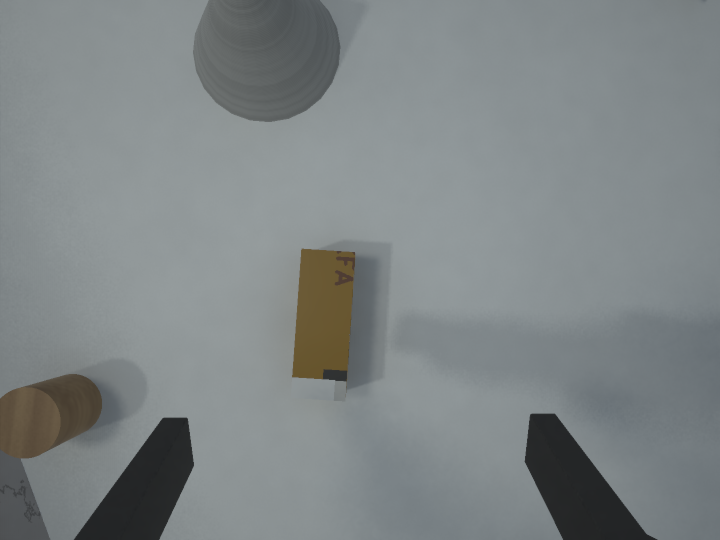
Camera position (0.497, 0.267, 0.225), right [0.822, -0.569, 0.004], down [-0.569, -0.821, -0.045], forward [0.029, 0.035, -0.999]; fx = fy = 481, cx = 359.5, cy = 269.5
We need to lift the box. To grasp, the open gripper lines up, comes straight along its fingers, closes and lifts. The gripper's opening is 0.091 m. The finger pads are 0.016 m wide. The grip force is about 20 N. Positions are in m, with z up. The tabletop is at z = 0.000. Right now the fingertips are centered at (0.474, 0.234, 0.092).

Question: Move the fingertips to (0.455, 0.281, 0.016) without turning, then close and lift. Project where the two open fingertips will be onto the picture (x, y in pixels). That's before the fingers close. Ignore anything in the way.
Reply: (154, 321) and (365, 319)

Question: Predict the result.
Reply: It's held firmly, and lifts cleanly.

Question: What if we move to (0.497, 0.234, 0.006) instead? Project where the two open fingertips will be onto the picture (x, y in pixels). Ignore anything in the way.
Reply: (298, 354) and (500, 351)

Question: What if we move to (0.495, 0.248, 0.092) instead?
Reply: (226, 354) and (559, 351)

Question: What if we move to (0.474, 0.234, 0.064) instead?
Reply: (221, 415) and (496, 412)

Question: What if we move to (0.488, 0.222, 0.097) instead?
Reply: (253, 453) and (600, 449)

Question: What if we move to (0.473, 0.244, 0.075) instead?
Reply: (188, 399) and (483, 395)

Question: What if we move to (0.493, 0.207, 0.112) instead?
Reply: (295, 520) and (691, 515)
